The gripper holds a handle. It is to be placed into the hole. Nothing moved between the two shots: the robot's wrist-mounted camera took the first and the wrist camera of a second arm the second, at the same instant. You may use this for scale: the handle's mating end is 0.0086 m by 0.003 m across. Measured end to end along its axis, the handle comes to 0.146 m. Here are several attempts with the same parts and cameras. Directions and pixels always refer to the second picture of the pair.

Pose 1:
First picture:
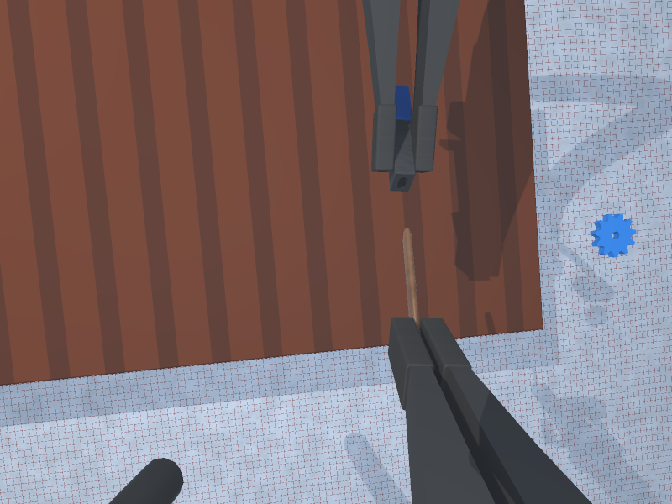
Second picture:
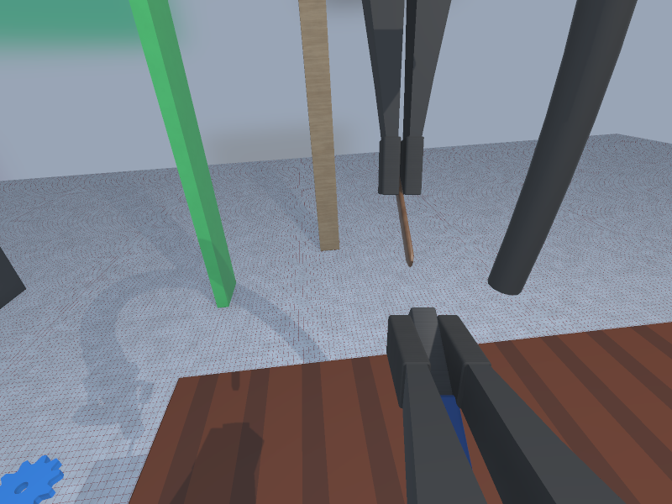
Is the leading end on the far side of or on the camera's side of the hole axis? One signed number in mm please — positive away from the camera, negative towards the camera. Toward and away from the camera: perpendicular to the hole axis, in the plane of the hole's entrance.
0.0
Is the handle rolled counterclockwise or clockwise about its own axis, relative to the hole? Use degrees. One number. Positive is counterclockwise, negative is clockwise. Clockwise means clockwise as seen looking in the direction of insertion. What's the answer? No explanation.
0
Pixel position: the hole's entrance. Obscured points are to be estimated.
(419, 315)
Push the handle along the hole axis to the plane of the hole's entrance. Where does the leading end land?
(419, 315)
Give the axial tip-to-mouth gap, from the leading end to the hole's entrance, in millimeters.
28.2 mm

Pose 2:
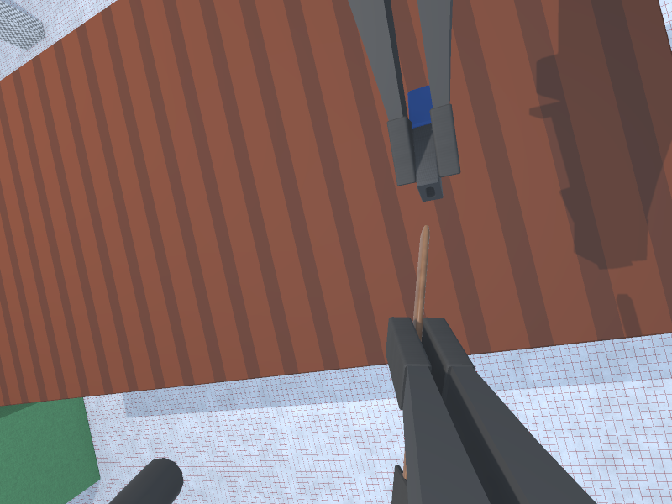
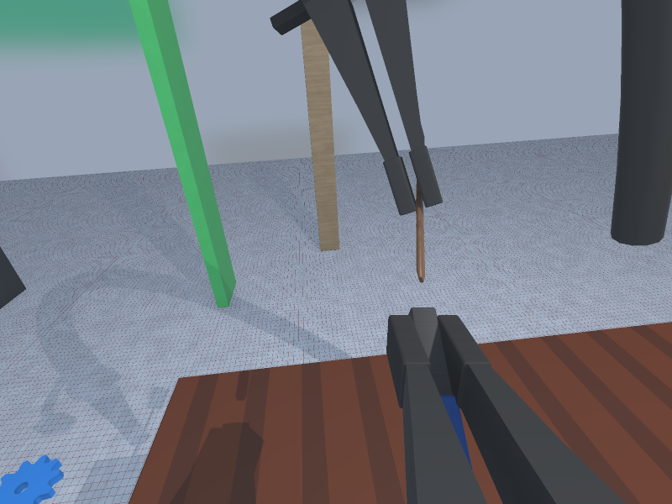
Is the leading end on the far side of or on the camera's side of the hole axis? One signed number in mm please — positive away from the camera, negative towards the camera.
+1.1
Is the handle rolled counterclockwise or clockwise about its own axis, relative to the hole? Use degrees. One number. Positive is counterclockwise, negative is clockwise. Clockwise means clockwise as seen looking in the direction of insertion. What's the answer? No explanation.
-25
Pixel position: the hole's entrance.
(419, 315)
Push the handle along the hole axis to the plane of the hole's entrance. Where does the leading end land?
(427, 315)
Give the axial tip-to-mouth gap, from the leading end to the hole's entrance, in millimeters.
18.8 mm

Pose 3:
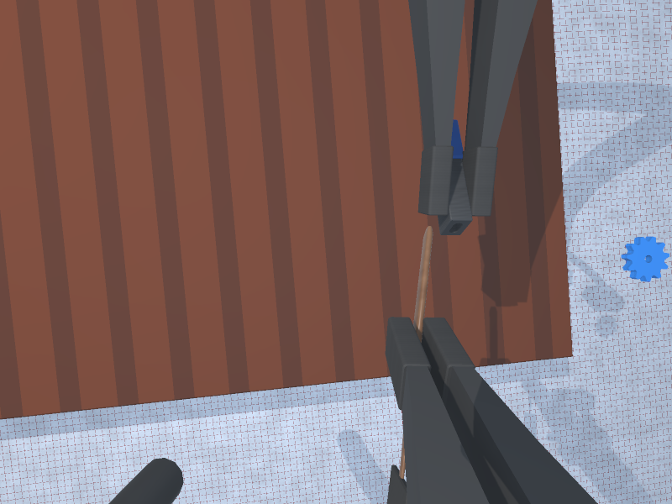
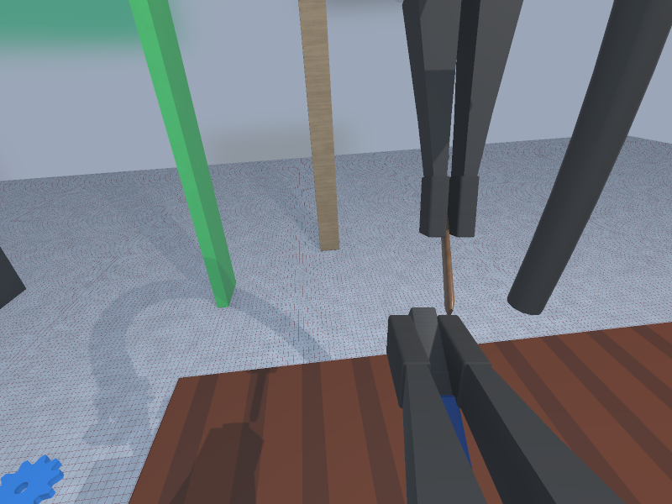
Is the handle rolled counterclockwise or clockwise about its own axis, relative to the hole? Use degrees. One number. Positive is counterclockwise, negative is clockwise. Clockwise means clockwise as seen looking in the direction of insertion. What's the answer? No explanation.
0
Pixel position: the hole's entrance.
(419, 315)
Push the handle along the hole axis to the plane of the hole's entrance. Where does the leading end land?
(450, 314)
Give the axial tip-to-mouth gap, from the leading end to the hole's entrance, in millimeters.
0.9 mm

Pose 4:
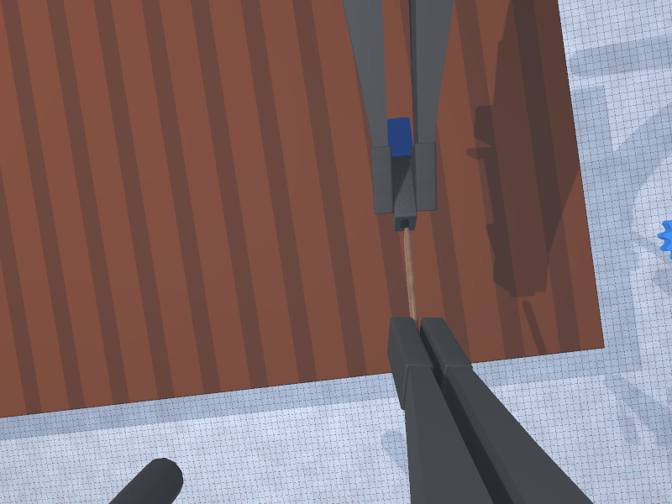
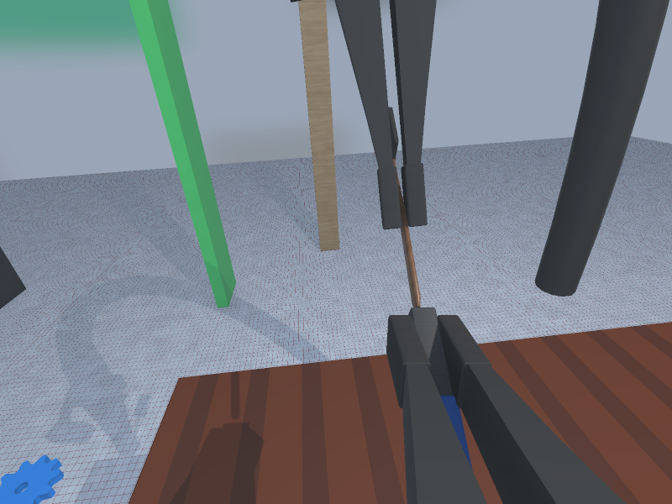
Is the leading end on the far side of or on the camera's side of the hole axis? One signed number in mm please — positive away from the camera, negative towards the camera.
-0.1
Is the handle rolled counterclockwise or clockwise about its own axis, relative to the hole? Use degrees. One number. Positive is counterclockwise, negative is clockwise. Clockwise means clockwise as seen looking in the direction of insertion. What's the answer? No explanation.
0
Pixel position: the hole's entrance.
(419, 315)
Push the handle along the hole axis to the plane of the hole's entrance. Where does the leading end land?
(418, 315)
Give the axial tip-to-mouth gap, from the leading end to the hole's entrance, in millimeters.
3.3 mm
